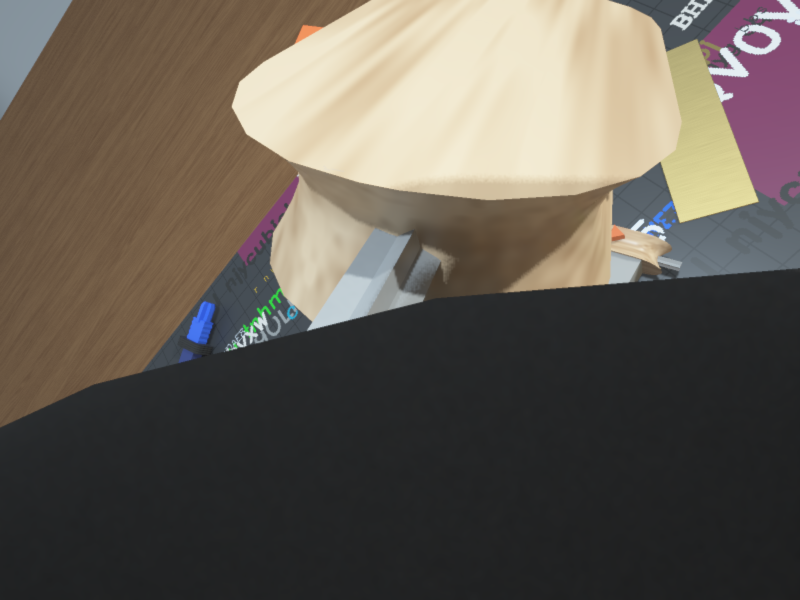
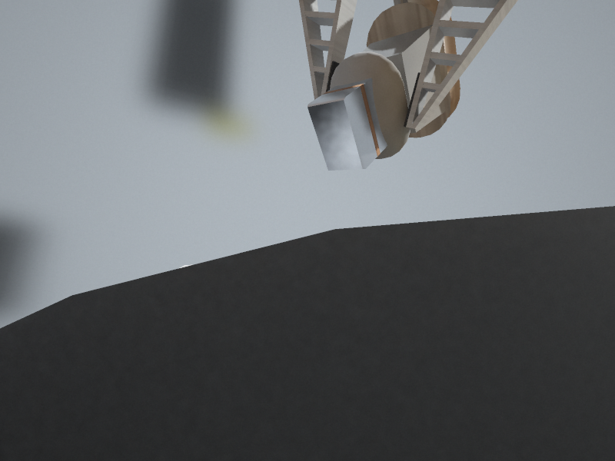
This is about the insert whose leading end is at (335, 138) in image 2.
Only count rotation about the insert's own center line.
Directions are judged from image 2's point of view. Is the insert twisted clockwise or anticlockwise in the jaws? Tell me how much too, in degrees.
anticlockwise, 19 degrees
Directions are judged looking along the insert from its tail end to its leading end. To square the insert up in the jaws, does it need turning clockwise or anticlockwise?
anticlockwise
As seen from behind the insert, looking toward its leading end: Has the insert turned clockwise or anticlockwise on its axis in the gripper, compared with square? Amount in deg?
clockwise, 19 degrees
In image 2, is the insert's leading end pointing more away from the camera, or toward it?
toward
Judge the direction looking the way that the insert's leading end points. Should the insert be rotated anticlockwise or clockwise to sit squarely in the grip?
anticlockwise
